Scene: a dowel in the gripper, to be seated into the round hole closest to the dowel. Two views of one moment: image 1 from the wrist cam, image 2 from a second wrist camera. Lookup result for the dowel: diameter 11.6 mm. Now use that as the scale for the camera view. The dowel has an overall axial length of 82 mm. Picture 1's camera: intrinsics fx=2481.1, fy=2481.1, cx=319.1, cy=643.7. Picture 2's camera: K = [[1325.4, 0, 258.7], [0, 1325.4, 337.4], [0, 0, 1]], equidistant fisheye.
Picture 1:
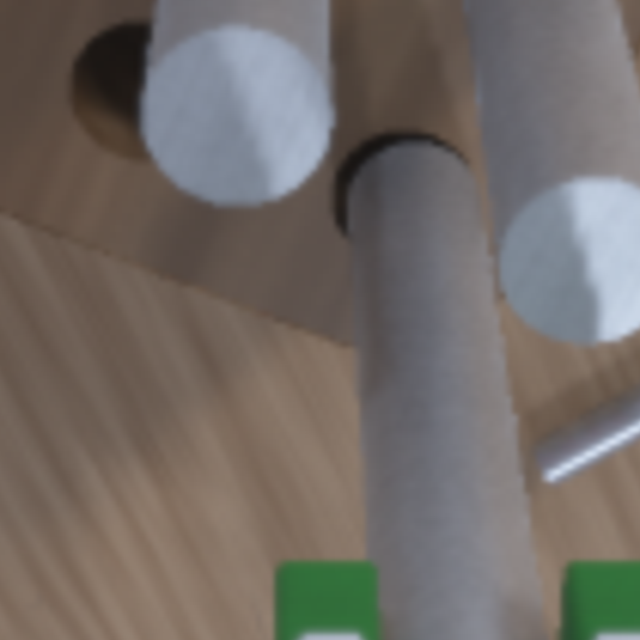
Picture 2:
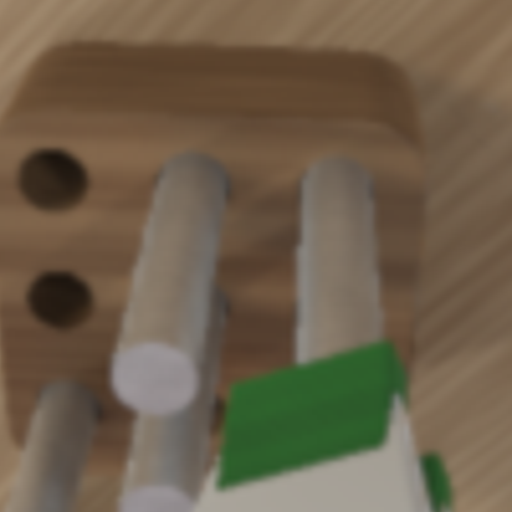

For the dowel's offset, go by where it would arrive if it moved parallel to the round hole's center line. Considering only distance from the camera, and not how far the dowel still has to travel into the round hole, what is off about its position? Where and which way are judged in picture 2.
It is too close to the camera
